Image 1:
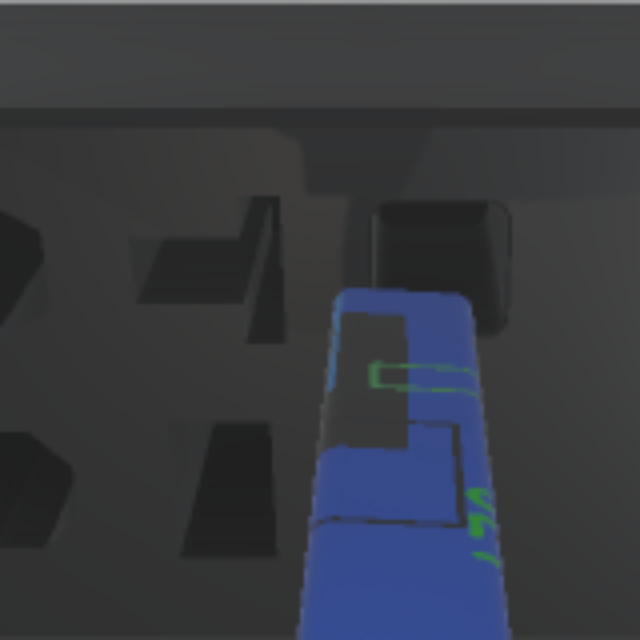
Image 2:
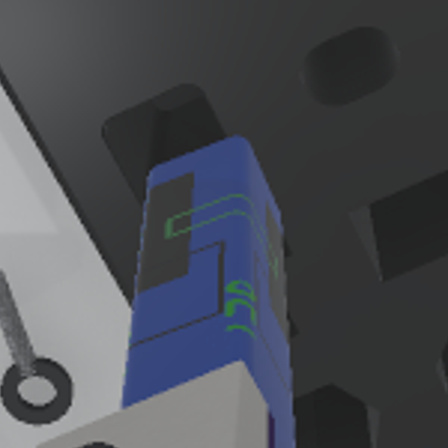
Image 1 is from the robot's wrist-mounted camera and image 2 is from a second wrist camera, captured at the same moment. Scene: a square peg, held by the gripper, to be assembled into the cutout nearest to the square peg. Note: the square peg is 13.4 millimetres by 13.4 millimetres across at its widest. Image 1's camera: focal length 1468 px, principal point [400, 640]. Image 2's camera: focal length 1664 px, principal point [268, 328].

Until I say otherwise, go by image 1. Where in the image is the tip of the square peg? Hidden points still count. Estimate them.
[399, 353]
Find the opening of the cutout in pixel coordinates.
[439, 271]
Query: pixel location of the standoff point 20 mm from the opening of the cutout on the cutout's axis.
[444, 342]
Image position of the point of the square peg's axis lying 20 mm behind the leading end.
[400, 440]
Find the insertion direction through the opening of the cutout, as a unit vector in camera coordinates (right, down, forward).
[0.00, -0.54, 0.84]
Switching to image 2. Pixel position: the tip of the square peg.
[215, 195]
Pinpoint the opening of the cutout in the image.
[171, 149]
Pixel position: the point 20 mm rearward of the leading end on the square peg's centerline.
[213, 263]
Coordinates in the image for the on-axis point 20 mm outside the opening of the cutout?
[165, 210]
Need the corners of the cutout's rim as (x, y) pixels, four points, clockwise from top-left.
[98, 125], [195, 80], [243, 172], [148, 215]
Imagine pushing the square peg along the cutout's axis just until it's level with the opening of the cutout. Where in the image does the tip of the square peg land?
[216, 161]
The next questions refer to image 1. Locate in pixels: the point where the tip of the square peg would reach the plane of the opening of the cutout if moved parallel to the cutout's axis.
[399, 312]
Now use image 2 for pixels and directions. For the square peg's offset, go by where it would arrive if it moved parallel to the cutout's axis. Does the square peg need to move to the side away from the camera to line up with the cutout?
No
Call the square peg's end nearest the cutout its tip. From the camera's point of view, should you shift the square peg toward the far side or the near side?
The near side
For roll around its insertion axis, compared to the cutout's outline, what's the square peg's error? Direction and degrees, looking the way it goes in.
Clockwise 3.5°
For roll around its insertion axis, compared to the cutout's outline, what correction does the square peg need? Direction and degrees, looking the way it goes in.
Counterclockwise 3.5°
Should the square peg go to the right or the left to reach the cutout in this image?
The left
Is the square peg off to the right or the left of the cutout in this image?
The right
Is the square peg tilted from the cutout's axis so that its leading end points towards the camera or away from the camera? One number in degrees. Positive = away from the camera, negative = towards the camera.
0.0
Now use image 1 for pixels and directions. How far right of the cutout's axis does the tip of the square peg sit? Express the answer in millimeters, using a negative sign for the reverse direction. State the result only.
-4.3
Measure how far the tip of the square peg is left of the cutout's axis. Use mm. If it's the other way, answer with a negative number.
+4.3
